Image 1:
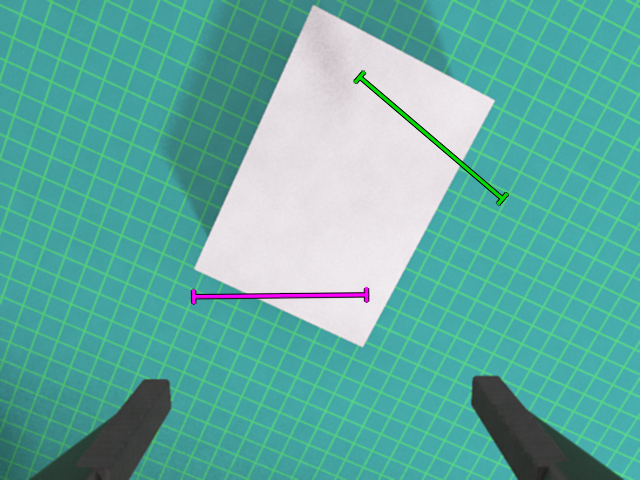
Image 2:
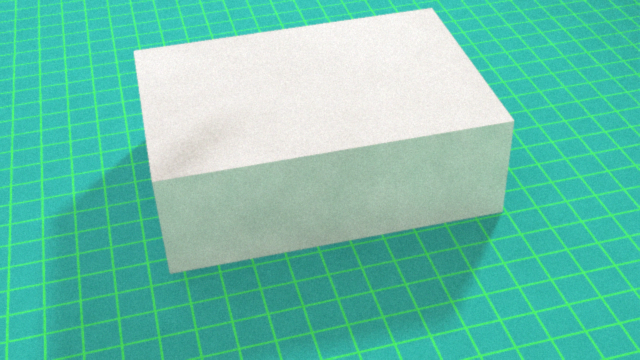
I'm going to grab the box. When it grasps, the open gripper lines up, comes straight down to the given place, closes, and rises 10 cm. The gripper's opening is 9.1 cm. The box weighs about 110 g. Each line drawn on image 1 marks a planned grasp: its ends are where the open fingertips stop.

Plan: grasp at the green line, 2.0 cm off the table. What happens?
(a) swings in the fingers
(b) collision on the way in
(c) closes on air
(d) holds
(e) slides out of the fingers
b
